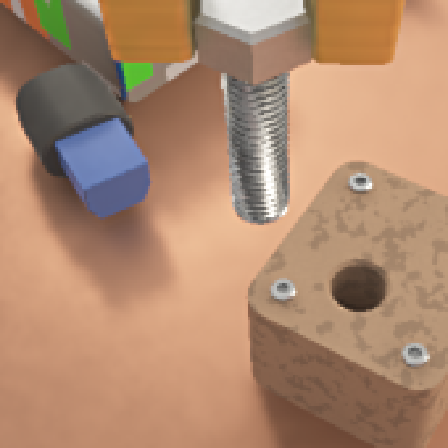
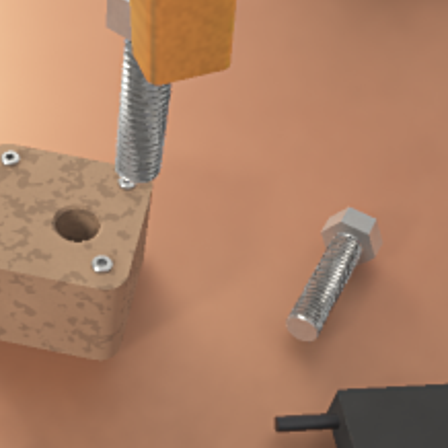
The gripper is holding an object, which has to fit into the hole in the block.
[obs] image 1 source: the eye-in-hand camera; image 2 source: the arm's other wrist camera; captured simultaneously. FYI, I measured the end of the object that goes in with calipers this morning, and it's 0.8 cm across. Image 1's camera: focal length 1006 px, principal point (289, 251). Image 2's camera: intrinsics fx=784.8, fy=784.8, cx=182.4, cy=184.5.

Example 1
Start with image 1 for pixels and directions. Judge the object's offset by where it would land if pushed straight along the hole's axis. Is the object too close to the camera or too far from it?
Too close

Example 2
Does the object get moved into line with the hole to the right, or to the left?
right

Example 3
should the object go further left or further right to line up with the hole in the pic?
further right
